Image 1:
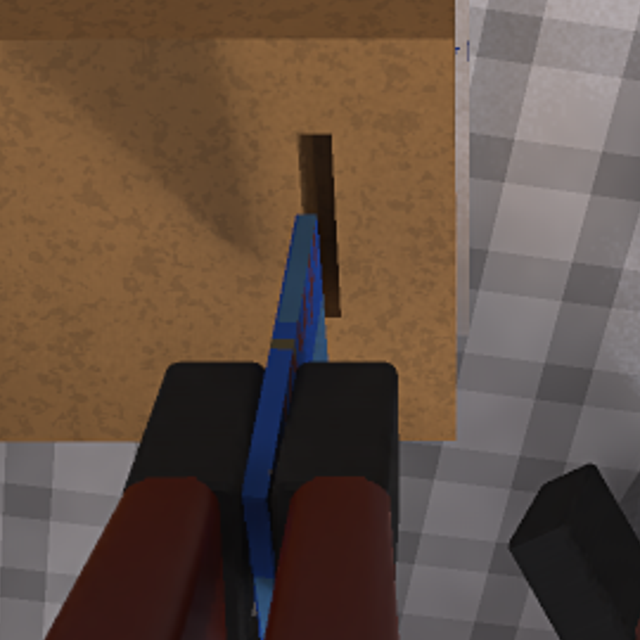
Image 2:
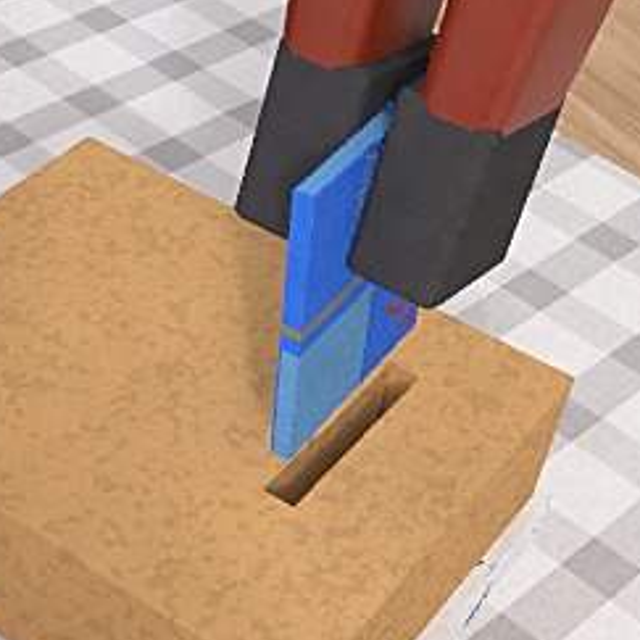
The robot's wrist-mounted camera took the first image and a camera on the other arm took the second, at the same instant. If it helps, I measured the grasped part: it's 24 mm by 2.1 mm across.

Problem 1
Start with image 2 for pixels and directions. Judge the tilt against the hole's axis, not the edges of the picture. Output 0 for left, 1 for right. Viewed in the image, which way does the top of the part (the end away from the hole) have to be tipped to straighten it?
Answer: 1

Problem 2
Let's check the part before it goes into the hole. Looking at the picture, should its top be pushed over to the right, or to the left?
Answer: Right

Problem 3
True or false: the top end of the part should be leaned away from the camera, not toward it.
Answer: True

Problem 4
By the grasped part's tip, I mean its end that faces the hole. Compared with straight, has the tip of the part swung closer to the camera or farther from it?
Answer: farther

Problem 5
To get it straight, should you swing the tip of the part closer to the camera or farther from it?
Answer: closer

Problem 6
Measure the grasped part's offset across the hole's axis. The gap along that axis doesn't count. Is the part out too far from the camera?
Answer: No

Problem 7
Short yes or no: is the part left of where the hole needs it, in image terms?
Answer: Yes

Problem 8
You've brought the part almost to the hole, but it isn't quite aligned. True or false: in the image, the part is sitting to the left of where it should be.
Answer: True
